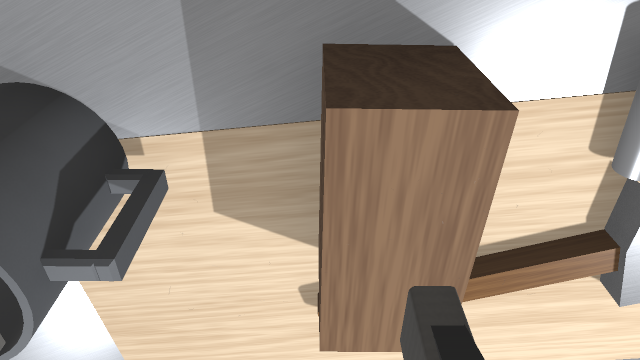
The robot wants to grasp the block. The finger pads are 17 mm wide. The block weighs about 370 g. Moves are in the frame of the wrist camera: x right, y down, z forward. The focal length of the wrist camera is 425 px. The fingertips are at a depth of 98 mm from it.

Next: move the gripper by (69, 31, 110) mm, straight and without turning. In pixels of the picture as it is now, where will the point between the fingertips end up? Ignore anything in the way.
(404, 307)

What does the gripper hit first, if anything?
Nothing
